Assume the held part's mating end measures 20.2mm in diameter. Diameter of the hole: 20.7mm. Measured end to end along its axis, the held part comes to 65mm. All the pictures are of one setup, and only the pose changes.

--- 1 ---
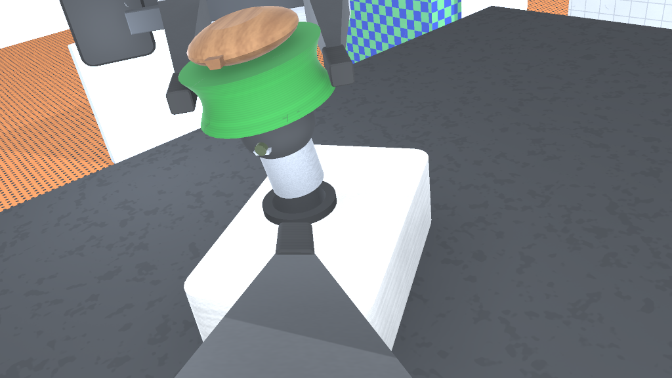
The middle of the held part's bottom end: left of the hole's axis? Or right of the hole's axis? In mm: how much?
Right, 1.2 mm

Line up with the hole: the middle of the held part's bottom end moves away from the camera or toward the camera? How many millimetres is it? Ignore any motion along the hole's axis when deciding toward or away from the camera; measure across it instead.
Toward, 1.9 mm

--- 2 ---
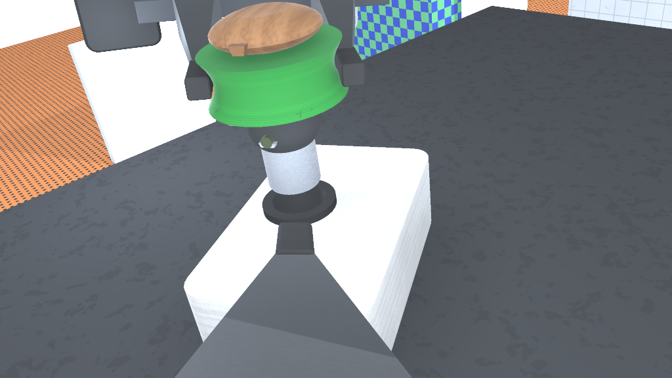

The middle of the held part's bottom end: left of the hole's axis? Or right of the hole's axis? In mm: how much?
Left, 0.2 mm

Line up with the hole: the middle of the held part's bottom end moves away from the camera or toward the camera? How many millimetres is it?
Toward, 4.3 mm
